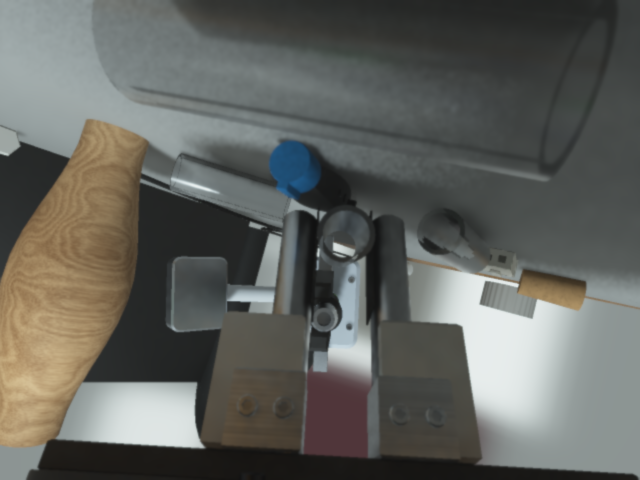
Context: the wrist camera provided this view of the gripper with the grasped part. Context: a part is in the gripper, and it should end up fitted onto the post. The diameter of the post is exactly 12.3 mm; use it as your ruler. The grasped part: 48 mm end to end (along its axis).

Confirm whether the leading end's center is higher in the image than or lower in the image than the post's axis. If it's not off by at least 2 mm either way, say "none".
higher

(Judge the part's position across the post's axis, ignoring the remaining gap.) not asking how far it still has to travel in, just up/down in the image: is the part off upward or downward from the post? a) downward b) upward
b

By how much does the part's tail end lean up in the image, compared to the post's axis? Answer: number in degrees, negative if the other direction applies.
0

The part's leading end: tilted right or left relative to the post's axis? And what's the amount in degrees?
left, 1 deg
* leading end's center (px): (339,247)
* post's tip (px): (323,319)
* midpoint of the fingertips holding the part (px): (343,222)
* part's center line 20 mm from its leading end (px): (341,242)
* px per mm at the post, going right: 2.3
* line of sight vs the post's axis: 6 deg
